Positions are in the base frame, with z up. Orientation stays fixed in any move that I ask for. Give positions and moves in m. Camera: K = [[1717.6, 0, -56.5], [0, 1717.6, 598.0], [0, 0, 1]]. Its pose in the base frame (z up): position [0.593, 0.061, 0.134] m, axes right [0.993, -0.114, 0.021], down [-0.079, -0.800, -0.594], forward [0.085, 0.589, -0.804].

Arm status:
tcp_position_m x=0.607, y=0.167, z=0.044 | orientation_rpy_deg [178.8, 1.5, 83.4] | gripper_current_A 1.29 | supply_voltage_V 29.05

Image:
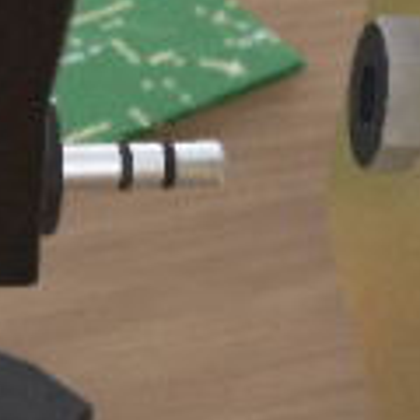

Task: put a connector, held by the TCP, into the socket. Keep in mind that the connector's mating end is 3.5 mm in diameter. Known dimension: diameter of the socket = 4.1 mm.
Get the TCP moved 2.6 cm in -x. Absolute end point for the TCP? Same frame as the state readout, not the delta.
x=0.581, y=0.167, z=0.044
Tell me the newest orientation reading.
[178.8, 1.5, 83.4]
